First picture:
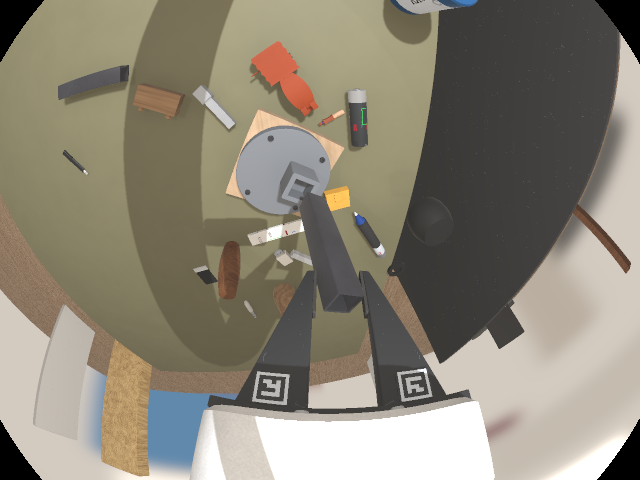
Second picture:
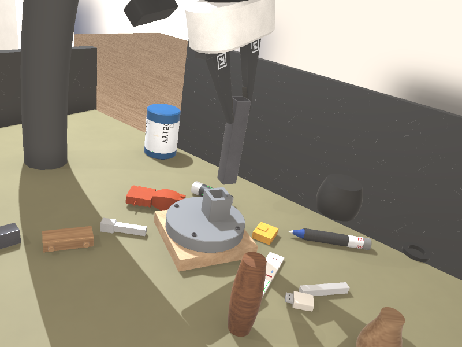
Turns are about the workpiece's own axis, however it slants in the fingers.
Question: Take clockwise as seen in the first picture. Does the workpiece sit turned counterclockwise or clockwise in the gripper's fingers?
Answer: Clockwise
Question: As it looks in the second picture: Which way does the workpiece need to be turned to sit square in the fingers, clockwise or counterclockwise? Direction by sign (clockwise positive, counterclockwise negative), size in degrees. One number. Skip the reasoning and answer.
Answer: -27
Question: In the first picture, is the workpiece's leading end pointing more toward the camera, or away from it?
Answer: Away
